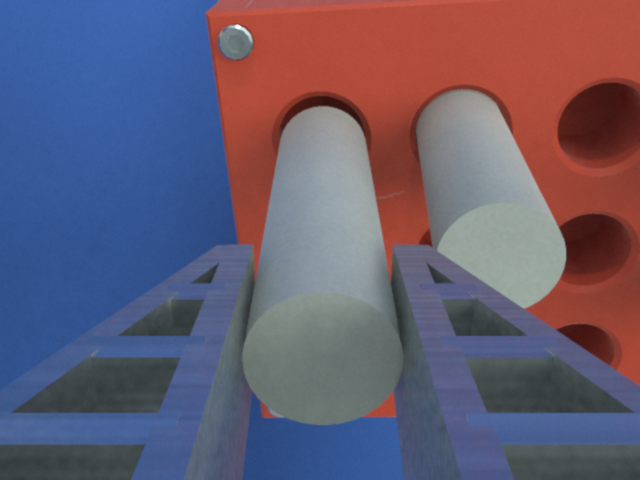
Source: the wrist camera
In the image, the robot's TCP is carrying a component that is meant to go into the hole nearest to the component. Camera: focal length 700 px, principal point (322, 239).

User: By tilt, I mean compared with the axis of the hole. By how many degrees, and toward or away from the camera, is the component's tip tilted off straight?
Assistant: 3 degrees, away from the camera.

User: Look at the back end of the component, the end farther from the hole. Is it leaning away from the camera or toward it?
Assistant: Toward it

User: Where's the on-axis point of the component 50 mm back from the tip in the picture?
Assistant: (322, 266)

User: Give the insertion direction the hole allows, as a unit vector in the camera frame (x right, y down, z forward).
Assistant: [0.07, -0.47, 0.88]

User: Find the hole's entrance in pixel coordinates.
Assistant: (321, 140)

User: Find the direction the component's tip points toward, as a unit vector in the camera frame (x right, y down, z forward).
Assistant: [0.00, -0.44, 0.90]

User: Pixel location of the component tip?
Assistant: (322, 149)

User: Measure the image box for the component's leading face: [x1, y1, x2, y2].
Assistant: [279, 106, 365, 189]

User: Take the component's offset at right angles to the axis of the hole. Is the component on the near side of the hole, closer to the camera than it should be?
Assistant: No

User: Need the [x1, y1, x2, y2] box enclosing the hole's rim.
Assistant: [278, 97, 364, 180]

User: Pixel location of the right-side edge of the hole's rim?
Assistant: (364, 149)

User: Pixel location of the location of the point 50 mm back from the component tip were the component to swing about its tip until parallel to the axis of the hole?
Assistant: (297, 278)

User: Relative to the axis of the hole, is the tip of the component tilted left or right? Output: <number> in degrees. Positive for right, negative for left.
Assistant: -3

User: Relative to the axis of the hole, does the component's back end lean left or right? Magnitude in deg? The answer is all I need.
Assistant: right, 3°

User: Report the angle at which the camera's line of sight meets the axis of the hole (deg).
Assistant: 20°

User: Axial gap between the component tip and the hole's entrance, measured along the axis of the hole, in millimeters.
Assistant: 3 mm

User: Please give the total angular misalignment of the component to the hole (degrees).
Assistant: 5°
